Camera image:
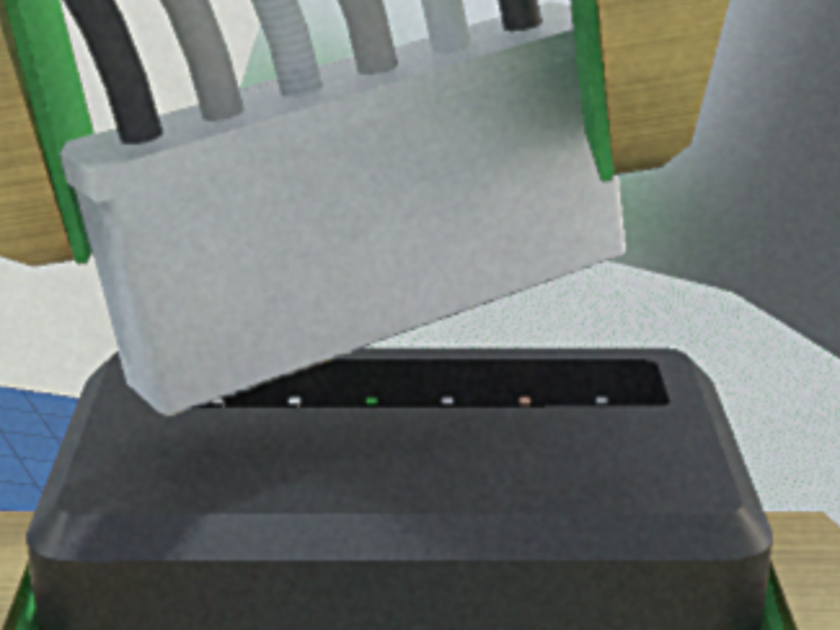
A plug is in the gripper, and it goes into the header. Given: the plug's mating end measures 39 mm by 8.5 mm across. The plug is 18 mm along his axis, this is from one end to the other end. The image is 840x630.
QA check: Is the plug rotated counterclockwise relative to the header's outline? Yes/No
Yes
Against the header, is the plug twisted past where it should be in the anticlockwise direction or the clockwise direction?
anticlockwise
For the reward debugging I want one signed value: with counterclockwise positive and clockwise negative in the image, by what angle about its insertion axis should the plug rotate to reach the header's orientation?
-27°
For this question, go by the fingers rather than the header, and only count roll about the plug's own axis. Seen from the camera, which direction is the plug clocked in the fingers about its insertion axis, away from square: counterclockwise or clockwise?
counterclockwise
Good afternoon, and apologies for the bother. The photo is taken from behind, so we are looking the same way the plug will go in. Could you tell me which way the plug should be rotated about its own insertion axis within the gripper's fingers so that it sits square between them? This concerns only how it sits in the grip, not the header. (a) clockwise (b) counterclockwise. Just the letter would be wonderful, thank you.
a
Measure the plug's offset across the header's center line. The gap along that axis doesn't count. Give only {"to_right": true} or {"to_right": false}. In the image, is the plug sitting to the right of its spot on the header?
{"to_right": false}
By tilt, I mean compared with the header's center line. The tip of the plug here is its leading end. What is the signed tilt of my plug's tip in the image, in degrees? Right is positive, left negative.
9°
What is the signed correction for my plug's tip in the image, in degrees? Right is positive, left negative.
-9°
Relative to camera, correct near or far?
Far
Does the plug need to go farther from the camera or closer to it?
Farther from the camera, by 1 mm.
